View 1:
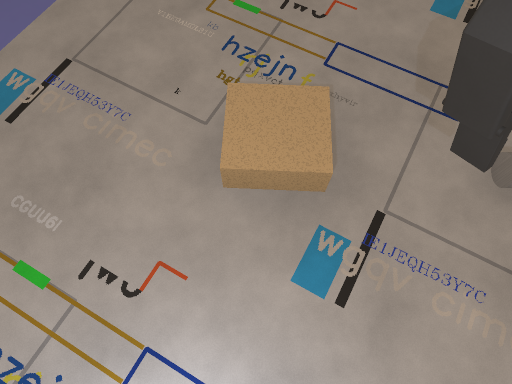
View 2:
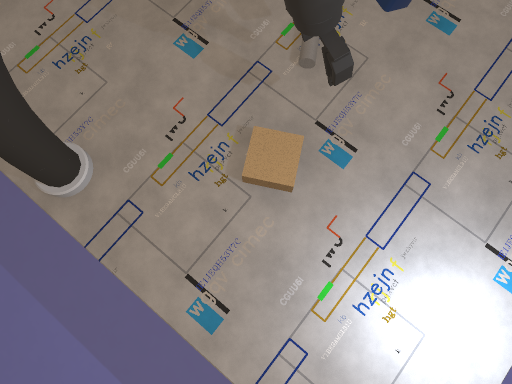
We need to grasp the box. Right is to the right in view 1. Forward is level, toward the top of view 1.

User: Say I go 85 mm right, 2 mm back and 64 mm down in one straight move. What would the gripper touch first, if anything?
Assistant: Nothing
